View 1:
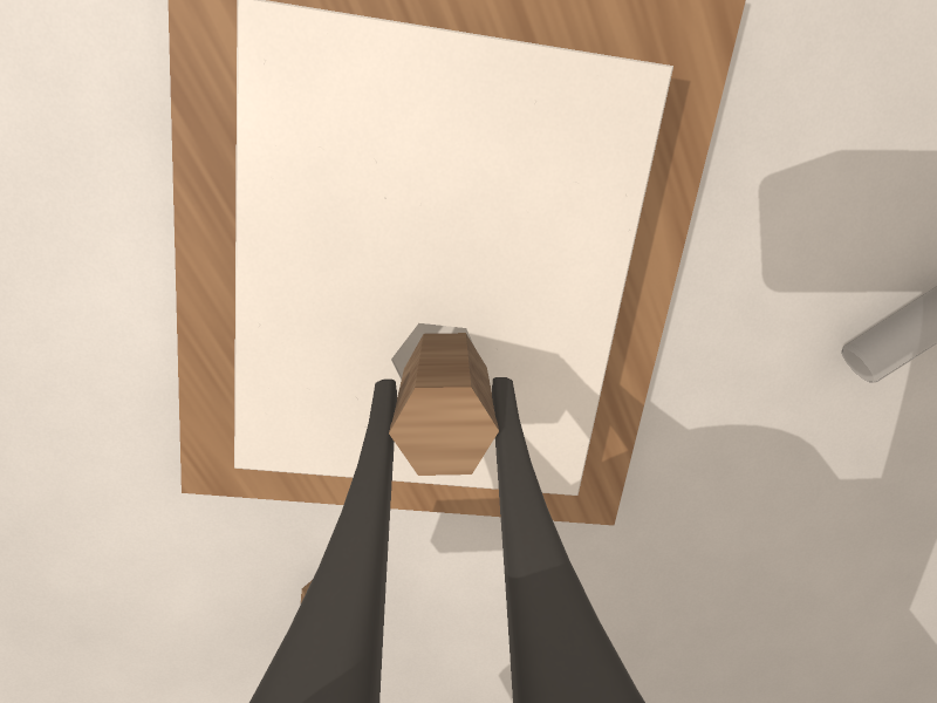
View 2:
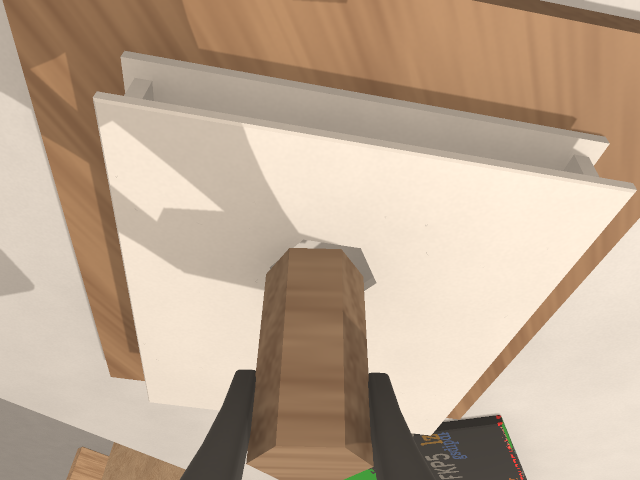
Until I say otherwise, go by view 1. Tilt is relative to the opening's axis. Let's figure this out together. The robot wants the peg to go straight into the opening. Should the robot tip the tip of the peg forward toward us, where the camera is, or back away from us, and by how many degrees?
Forward toward us, 3 degrees.
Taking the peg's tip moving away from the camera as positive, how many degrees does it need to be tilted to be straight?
-3°
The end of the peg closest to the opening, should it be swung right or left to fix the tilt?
It should be swung left.
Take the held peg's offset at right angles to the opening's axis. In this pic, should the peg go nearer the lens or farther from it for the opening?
Nearer
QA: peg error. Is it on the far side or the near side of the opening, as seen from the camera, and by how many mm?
Far side, 0.8 mm
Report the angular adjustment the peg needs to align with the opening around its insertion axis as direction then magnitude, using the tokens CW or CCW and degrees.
CW 8
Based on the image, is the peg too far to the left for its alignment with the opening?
No
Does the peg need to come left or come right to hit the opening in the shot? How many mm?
Left, 1.7 mm
